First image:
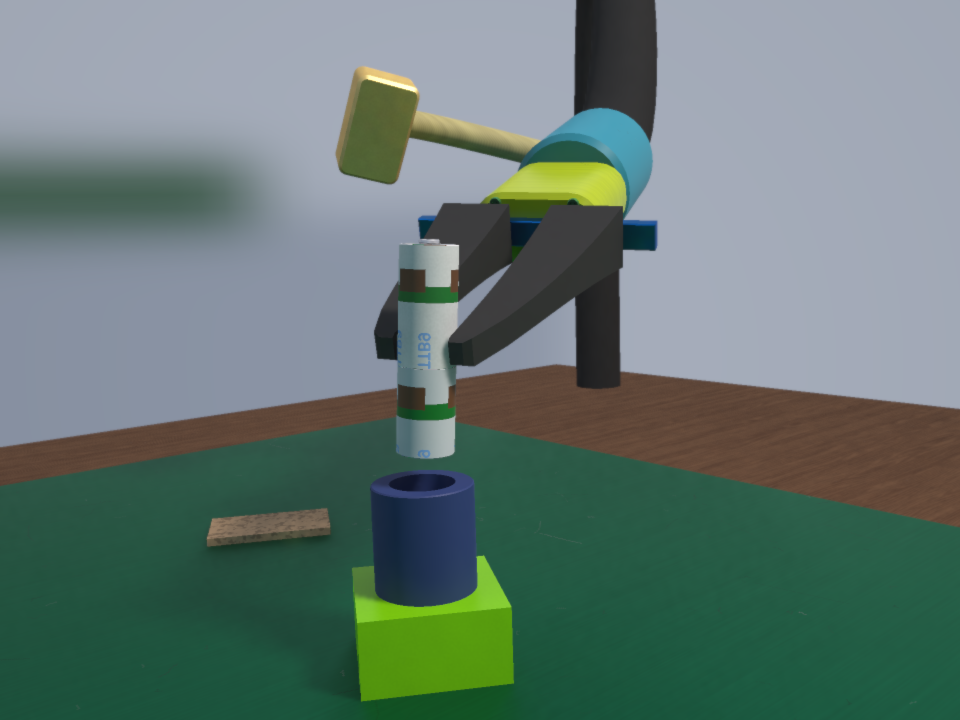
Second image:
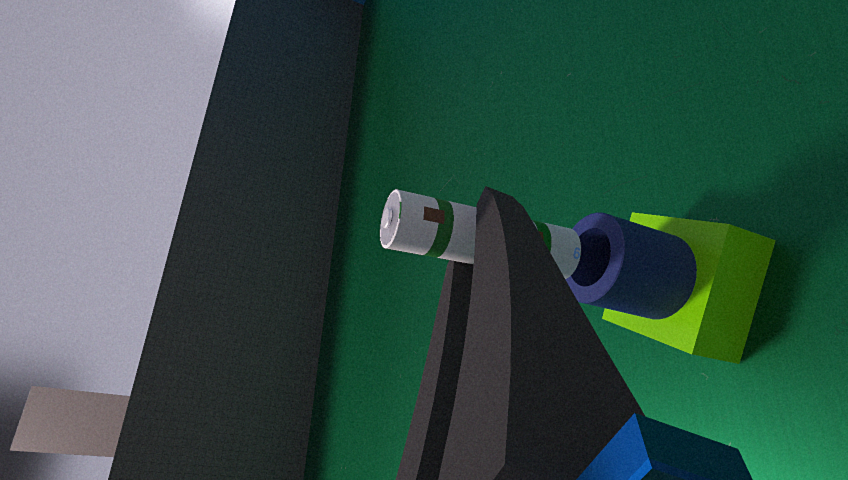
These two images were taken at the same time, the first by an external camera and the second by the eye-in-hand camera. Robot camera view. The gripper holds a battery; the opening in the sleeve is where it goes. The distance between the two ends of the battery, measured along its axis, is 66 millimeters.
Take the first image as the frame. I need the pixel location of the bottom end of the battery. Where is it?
(425, 452)

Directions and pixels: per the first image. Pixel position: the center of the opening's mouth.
(422, 482)

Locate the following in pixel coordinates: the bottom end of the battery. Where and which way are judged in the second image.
(564, 254)

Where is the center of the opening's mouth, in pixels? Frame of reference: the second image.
(588, 257)

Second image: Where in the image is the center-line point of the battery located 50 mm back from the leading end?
(434, 227)

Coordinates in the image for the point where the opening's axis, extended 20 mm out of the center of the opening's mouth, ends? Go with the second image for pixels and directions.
(543, 244)

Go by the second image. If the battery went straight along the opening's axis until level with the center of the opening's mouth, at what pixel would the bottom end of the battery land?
(586, 260)

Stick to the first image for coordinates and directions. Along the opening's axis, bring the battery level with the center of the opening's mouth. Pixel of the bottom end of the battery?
(426, 482)

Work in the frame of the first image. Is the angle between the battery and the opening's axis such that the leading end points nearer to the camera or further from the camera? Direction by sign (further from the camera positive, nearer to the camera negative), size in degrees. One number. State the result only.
1

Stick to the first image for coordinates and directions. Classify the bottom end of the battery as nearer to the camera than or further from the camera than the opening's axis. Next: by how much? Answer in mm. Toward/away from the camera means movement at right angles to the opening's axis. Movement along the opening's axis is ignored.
nearer, 0.5 mm

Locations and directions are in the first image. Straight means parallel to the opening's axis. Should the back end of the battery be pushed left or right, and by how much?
Left, 3°

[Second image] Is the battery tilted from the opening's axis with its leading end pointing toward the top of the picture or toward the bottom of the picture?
up
